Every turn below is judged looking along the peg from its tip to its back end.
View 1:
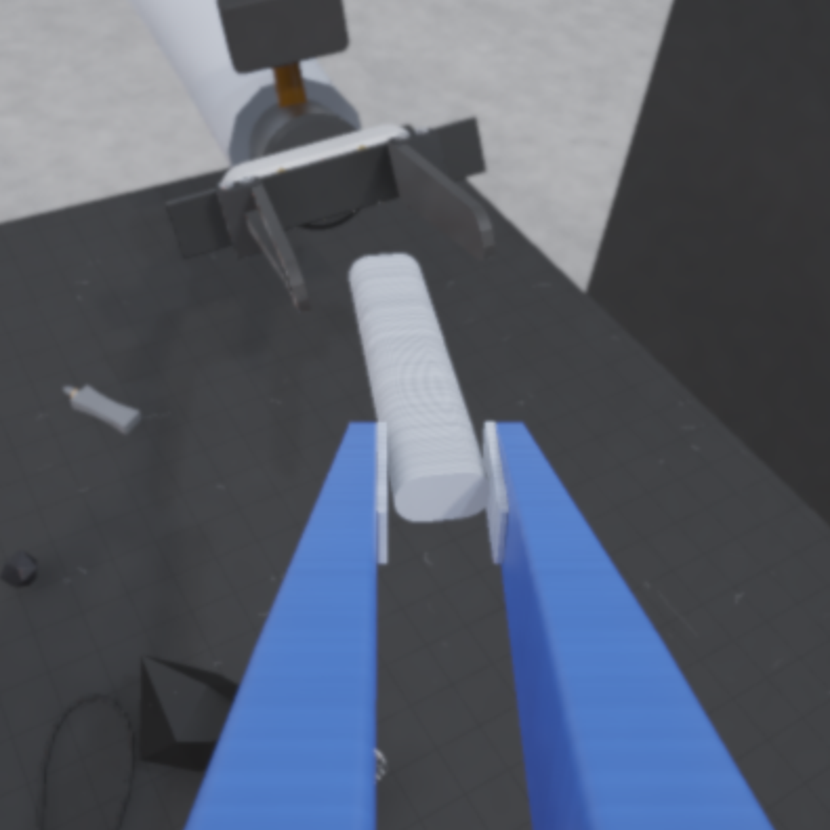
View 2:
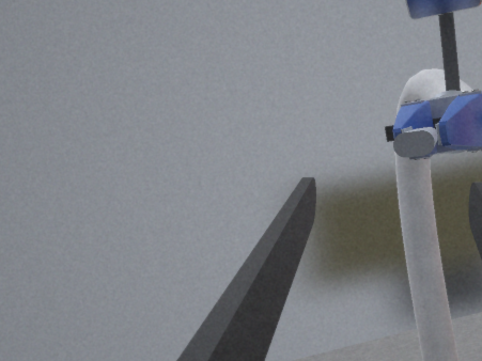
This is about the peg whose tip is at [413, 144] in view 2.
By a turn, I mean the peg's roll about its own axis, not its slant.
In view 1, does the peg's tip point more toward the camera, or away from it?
away
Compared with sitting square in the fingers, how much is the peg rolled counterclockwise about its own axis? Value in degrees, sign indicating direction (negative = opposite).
-1
